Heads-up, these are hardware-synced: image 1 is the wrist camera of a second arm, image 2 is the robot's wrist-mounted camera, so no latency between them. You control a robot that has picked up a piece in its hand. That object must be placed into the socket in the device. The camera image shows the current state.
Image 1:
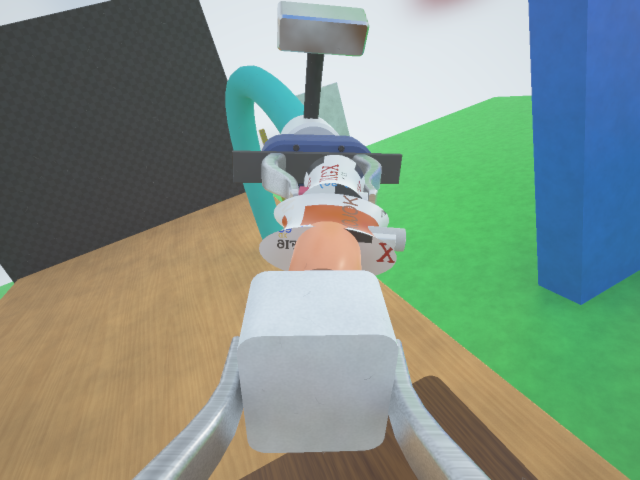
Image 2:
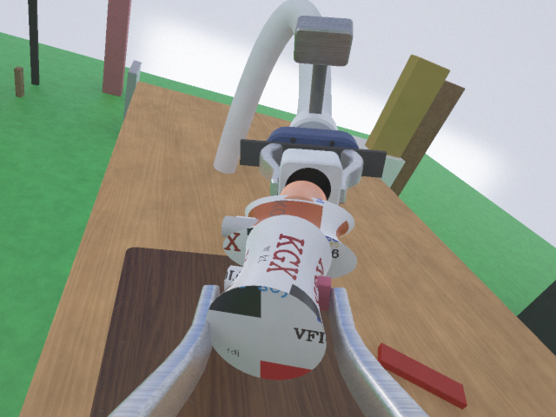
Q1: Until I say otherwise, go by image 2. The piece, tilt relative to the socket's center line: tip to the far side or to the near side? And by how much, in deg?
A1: Far side, 0.9 degrees
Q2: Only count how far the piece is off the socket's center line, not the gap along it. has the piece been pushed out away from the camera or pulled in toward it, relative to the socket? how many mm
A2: pushed out away from the camera, 1 mm
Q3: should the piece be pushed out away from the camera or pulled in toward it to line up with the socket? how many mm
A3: pulled in toward the camera, 1 mm
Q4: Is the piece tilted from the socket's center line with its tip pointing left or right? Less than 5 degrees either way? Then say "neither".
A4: Right
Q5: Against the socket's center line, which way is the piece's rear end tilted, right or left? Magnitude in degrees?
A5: Left, 6.4 degrees
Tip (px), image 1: (323, 293)
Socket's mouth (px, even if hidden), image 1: (317, 315)
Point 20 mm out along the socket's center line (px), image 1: (315, 278)
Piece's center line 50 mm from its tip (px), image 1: (329, 227)
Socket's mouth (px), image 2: (307, 189)
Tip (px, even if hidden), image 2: (303, 199)
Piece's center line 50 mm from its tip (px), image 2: (291, 241)
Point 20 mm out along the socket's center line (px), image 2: (308, 202)
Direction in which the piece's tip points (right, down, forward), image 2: [0.19, -0.40, 0.90]
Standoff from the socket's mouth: 13 mm
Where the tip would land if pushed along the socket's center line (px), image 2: (303, 190)
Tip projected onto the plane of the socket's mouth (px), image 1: (325, 317)
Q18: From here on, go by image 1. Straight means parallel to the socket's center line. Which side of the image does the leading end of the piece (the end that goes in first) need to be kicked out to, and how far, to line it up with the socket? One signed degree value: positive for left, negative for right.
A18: -6.4°
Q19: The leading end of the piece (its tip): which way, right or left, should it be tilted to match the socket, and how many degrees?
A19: Right, 6.4°
